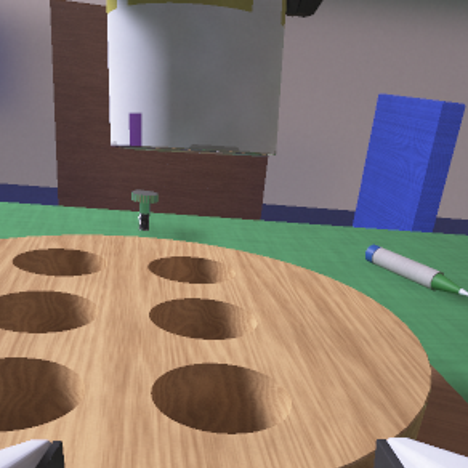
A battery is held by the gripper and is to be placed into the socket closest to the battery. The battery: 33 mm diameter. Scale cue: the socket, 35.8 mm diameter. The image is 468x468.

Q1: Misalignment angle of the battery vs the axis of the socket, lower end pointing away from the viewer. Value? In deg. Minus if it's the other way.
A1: -7
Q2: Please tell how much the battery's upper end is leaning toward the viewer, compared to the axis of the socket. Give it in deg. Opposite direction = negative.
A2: -7
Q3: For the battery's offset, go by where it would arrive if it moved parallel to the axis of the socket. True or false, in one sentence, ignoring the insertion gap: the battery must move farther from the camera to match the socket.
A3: True, it must move farther from the camera.
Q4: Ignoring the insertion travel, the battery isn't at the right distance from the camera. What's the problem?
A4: It's too close to the camera.
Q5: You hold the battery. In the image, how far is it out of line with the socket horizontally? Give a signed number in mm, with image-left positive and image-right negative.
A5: +10.8 mm
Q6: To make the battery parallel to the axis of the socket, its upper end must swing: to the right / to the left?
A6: Right
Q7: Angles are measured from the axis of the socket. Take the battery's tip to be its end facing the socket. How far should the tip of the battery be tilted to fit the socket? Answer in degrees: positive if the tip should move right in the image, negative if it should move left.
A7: -3°
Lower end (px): (194, 152)
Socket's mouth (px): (222, 394)
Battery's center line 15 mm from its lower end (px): (196, 68)
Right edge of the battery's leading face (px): (275, 156)
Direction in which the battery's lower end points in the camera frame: [-0.05, 0.93, 0.36]
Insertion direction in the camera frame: [-0.11, 0.88, 0.47]
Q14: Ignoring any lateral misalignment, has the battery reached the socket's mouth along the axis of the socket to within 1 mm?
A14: No
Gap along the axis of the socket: 57.0 mm
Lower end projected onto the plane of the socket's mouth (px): (178, 396)
